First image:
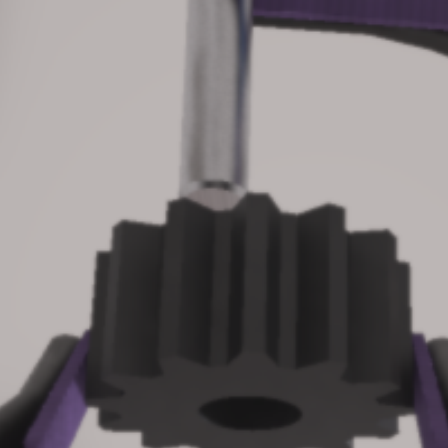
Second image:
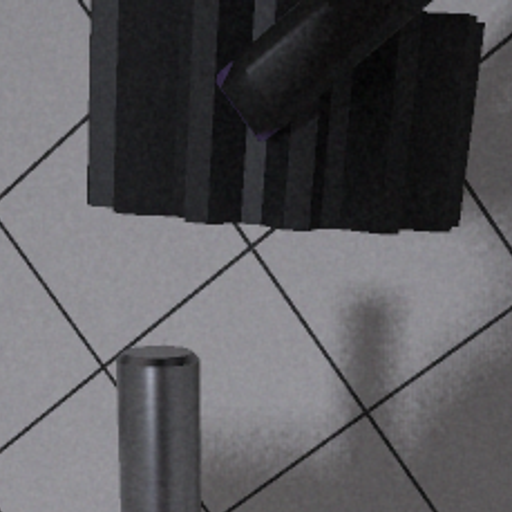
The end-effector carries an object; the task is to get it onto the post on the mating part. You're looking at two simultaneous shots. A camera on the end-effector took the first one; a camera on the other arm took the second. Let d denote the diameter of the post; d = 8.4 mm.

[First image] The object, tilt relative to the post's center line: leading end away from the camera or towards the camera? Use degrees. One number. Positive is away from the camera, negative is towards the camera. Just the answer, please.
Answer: 3

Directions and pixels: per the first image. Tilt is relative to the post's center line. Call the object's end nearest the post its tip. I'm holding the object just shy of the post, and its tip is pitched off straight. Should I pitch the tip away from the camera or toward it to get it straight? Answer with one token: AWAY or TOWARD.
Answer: TOWARD

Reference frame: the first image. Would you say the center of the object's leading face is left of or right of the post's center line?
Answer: right

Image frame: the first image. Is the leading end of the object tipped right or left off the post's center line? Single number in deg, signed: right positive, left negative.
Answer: 0

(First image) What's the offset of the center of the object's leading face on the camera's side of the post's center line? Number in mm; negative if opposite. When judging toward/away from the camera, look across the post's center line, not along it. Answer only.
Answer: 11.3

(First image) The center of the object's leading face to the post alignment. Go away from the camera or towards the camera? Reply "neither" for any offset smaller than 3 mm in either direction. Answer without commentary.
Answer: away
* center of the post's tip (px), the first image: [213, 201]
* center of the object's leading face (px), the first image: [253, 269]
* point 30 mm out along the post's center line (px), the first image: [204, 443]
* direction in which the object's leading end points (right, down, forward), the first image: [0.00, -0.92, 0.38]
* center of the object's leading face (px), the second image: [272, 214]
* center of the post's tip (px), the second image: [157, 351]
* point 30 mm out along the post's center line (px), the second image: [151, 14]
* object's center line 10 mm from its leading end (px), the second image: [281, 94]
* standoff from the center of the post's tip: 13.4 mm
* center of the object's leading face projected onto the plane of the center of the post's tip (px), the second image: [270, 361]
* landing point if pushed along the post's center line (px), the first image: [256, 158]

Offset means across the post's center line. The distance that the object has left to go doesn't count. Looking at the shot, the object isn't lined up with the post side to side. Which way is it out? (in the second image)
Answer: Right

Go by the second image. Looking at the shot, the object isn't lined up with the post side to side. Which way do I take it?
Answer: Left
